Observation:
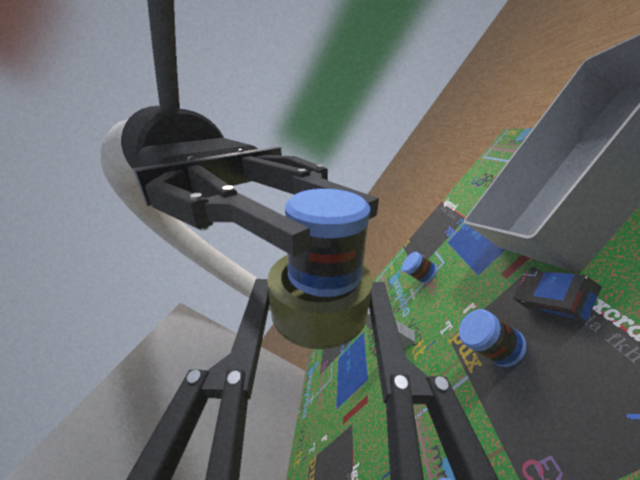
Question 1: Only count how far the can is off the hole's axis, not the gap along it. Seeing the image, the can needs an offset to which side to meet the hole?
The left
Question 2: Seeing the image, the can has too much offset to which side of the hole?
The right
